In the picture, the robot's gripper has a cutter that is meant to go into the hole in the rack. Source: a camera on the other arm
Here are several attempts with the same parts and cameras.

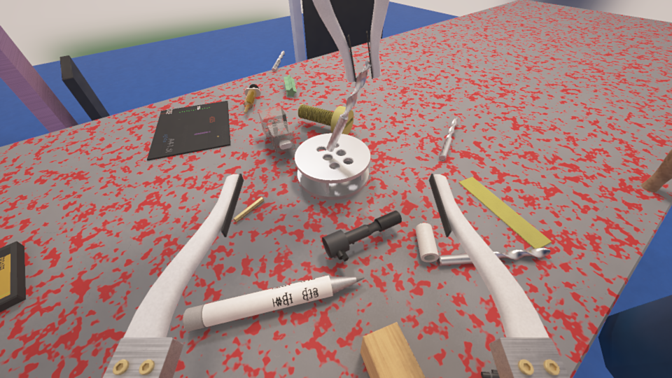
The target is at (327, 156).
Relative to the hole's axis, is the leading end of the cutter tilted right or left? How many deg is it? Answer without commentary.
21 degrees left

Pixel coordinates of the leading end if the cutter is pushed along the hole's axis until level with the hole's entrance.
(329, 156)

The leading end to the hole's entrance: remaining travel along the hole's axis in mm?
9 mm

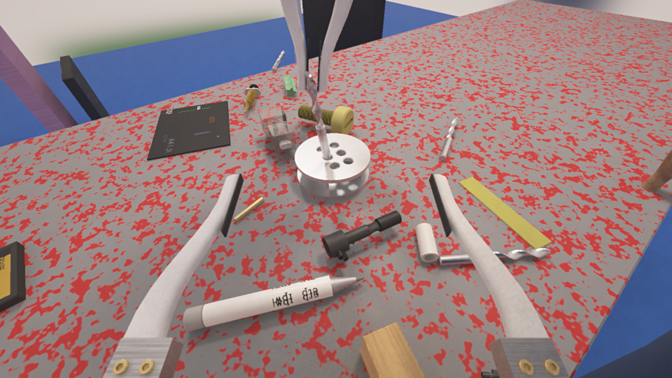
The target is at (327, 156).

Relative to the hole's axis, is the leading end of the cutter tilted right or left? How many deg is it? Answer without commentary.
7 degrees right

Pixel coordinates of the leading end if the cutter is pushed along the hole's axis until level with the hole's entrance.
(327, 160)

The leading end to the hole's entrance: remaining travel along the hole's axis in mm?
6 mm

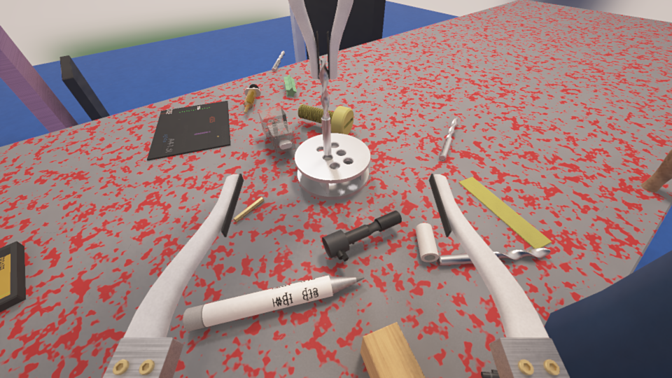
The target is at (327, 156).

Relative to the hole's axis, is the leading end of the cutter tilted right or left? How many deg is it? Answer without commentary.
0 degrees

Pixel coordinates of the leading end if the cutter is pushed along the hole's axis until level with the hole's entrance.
(327, 156)

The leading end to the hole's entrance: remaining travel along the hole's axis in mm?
4 mm

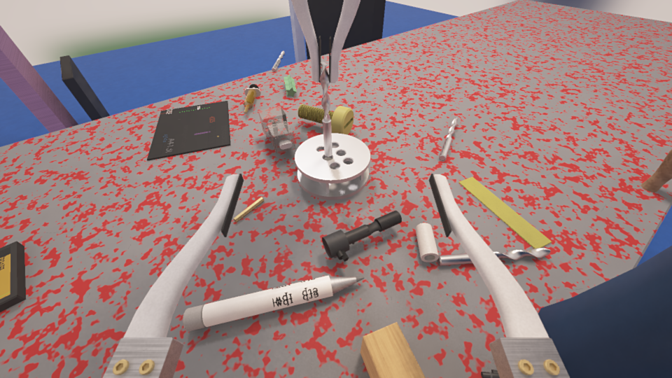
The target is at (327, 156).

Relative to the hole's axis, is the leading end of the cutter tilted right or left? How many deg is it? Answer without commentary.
0 degrees

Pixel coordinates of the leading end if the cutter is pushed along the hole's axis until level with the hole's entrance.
(328, 155)

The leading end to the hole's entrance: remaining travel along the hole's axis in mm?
1 mm

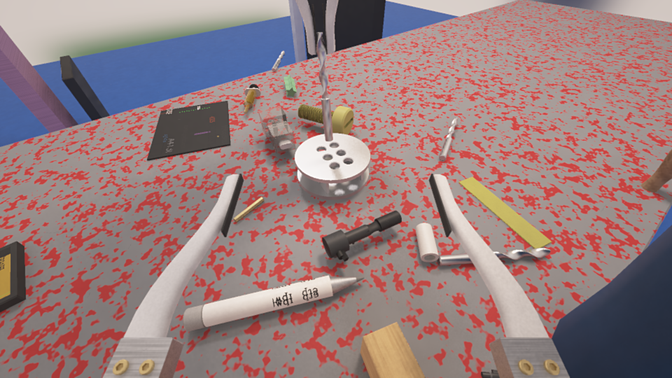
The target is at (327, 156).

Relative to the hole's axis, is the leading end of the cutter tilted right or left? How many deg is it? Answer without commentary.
2 degrees right

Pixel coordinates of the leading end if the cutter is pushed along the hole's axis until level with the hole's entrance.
(329, 157)

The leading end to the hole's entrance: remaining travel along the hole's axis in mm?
21 mm

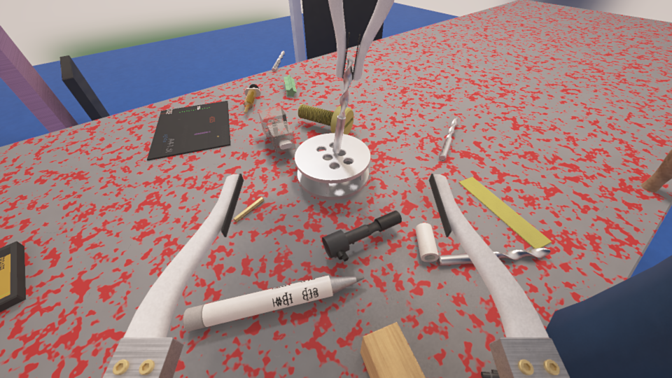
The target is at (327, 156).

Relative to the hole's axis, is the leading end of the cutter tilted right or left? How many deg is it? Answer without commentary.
8 degrees left

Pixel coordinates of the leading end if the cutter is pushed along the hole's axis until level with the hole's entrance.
(336, 153)

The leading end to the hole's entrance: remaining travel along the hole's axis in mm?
2 mm

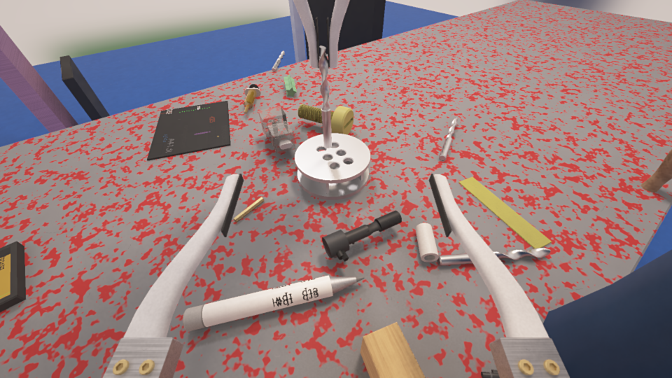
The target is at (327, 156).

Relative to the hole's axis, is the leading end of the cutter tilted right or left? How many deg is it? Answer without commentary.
0 degrees

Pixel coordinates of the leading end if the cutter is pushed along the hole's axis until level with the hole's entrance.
(328, 157)

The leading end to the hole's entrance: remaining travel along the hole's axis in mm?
14 mm

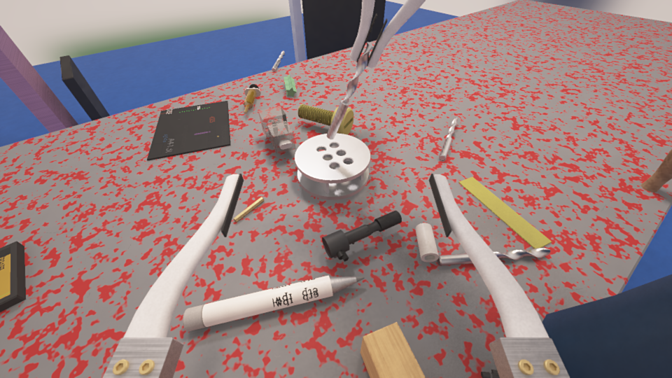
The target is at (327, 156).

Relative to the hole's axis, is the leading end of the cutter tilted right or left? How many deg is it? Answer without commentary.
21 degrees left

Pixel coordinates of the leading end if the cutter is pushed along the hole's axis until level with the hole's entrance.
(330, 154)

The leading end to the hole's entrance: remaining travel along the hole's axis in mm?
22 mm
